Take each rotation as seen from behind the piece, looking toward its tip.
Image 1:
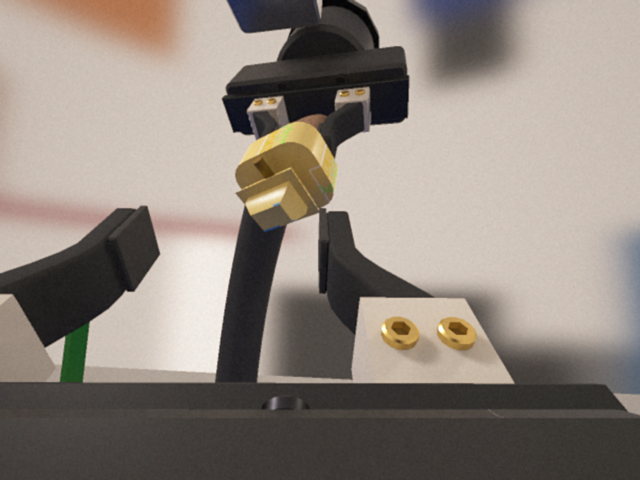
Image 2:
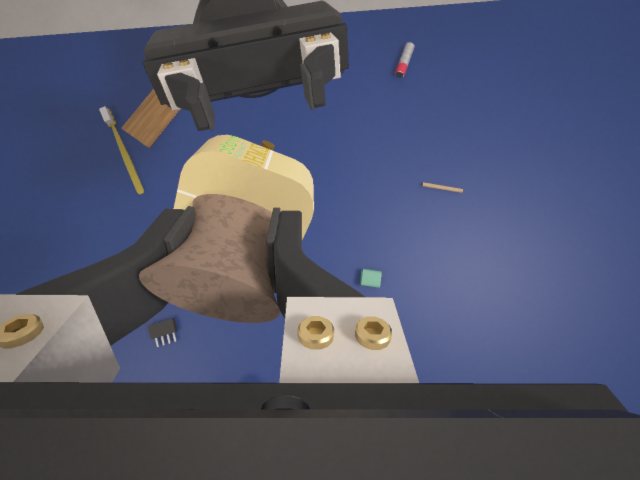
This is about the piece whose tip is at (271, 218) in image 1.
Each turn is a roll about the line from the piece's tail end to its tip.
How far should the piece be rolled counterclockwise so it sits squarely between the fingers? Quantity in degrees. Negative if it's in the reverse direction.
21
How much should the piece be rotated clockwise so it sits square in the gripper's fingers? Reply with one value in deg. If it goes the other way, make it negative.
-21
